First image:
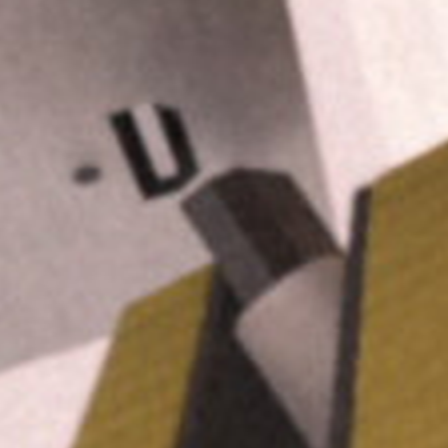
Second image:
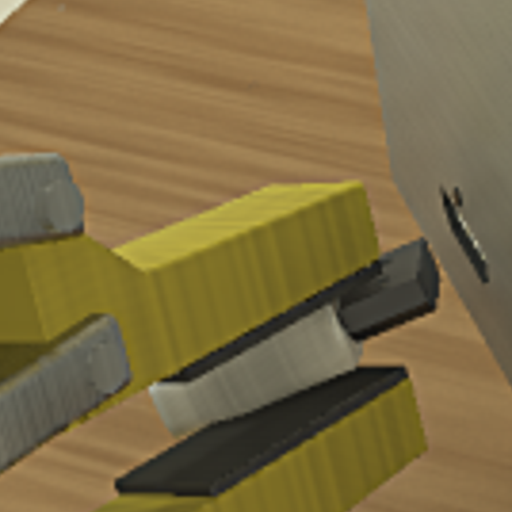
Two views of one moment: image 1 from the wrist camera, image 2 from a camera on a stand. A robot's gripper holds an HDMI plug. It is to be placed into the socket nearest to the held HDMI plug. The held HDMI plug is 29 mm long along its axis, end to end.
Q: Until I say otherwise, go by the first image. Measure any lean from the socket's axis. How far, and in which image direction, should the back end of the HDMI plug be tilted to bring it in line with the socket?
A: 17° to the left
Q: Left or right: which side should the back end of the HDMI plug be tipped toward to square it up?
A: Left
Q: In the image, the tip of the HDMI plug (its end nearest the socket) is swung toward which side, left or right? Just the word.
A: left
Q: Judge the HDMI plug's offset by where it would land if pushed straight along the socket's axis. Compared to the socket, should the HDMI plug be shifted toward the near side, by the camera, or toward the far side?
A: Toward the near side, 1.9 mm.
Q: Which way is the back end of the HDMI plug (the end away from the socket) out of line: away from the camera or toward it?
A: Away from the camera
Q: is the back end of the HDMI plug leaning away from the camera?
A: yes
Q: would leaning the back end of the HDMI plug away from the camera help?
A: no
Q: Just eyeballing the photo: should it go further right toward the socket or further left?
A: It should go further left.
